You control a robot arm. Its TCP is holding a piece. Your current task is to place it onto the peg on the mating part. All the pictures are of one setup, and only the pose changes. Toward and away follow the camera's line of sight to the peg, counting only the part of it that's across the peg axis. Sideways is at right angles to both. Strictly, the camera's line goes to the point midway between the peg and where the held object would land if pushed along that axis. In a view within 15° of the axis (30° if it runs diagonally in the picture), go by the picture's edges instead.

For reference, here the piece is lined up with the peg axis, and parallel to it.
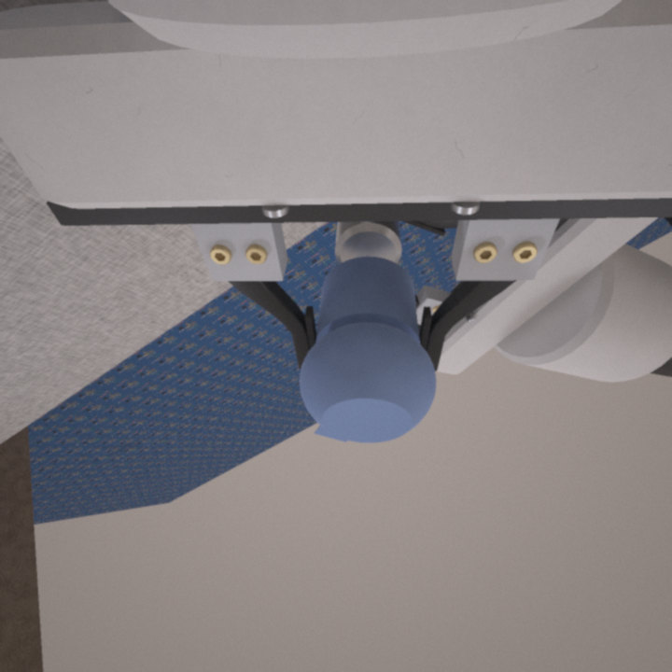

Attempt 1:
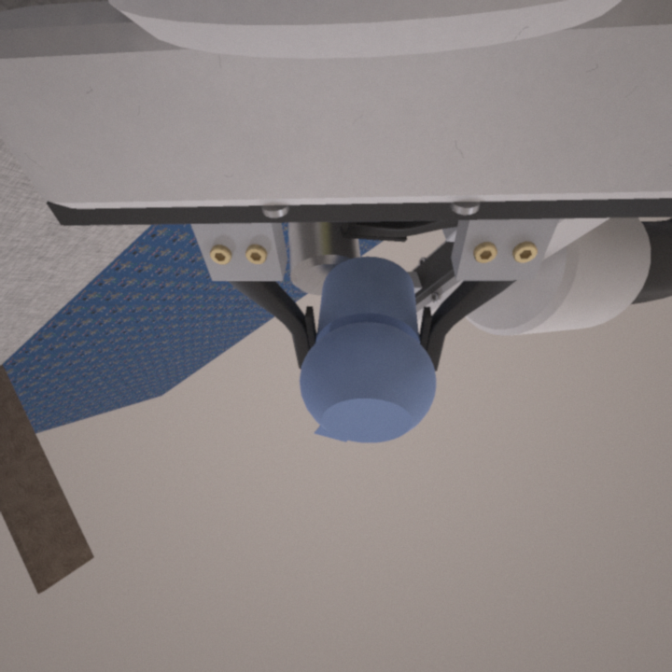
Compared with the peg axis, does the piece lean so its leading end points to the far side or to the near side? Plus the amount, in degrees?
19 degrees to the far side

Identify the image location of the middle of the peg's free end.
(326, 280)

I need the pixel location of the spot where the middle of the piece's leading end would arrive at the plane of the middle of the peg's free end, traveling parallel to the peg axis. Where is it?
(365, 276)

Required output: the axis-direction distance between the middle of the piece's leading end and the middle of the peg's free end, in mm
6

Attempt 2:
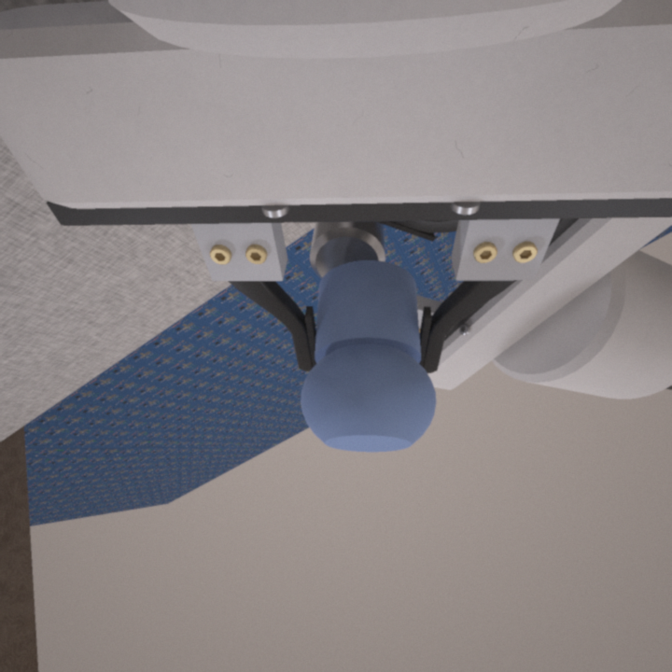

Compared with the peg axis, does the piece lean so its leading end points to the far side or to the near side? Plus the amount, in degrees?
15 degrees to the near side

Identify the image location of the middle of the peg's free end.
(347, 263)

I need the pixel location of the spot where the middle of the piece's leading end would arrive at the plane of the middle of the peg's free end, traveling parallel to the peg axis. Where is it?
(367, 272)

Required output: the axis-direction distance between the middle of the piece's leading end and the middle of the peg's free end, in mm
8

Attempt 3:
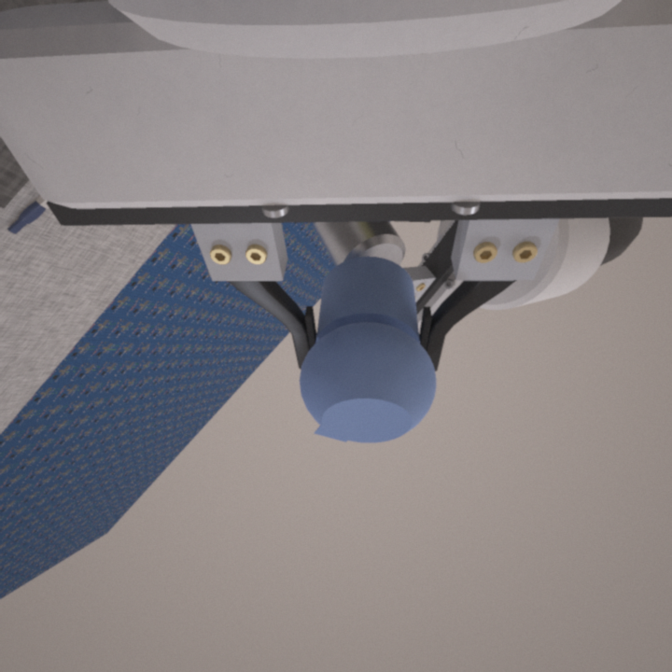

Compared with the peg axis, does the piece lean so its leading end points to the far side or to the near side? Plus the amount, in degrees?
18 degrees to the far side

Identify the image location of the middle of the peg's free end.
(375, 266)

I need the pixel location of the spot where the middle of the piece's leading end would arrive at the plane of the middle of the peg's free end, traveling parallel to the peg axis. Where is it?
(357, 275)

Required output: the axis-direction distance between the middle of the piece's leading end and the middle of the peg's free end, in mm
8

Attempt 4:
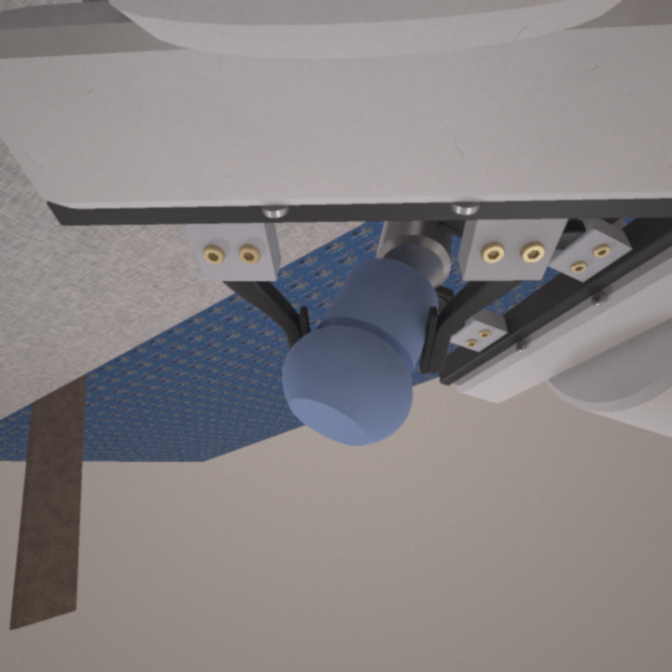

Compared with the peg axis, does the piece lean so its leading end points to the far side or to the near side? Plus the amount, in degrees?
5 degrees to the near side

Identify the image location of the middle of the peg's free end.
(411, 270)

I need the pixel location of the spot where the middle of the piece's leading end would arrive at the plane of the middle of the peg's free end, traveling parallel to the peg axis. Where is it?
(395, 277)

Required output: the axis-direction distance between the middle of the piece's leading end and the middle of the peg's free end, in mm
8

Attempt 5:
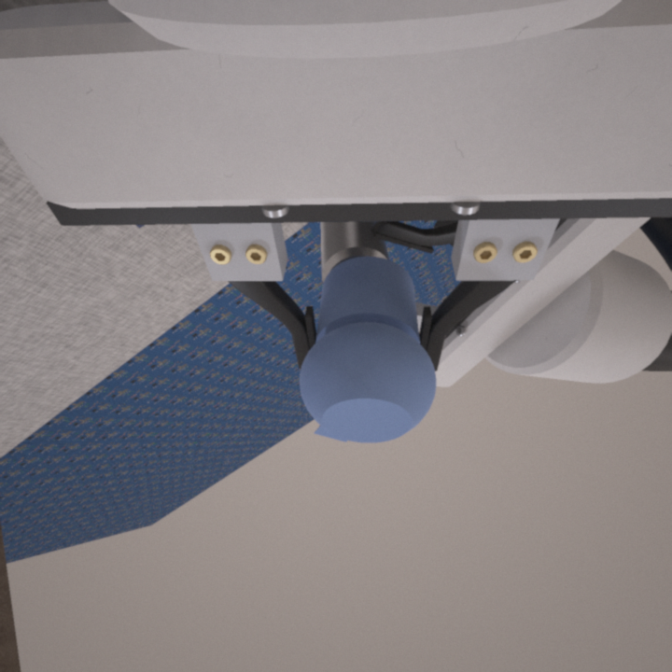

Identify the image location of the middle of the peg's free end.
(357, 279)

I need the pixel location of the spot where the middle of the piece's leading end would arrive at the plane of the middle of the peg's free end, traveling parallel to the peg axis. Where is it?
(365, 277)

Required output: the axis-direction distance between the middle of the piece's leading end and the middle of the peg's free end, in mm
8

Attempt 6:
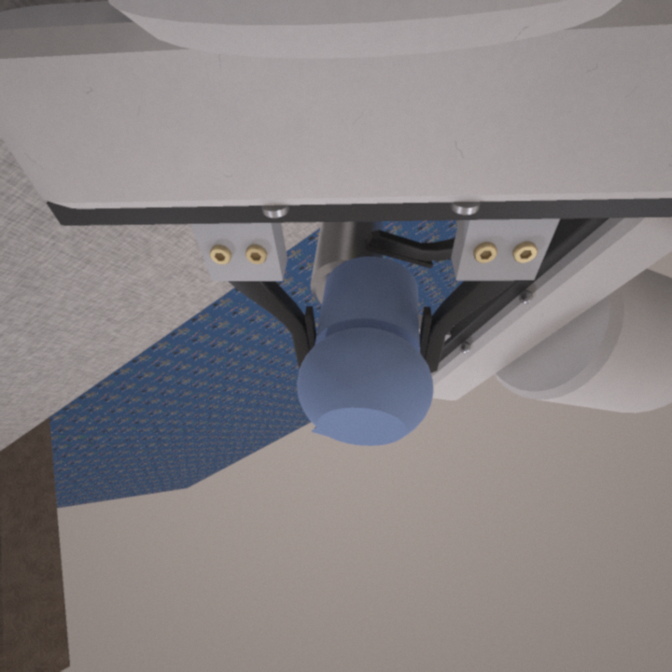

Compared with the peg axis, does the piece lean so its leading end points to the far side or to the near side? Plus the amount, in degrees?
2 degrees to the near side

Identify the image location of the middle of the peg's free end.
(346, 293)

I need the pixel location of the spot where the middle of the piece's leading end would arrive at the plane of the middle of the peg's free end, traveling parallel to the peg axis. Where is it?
(370, 289)

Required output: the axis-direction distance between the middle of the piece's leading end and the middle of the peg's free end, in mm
1

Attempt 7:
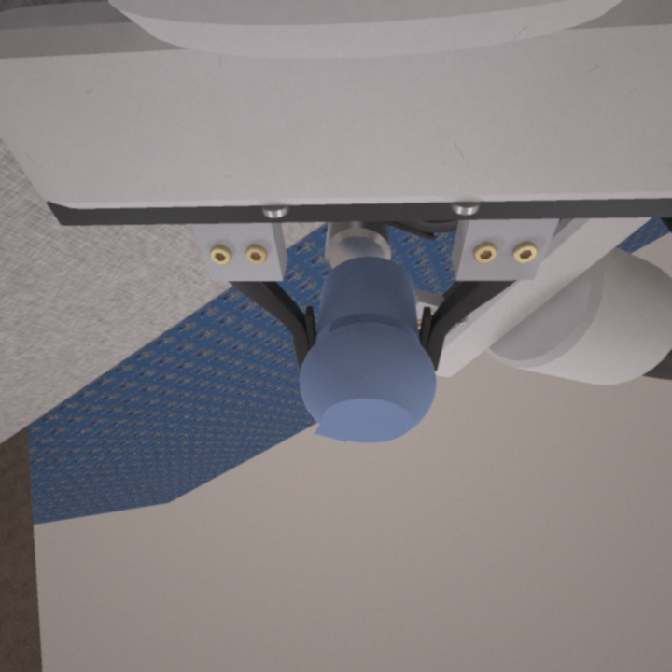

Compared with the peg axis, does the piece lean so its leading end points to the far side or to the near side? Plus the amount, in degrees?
0 degrees

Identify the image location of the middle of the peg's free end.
(357, 259)

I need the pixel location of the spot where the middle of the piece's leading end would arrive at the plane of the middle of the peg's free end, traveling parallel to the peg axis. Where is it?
(368, 256)

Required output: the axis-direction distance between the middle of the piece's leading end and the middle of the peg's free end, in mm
19
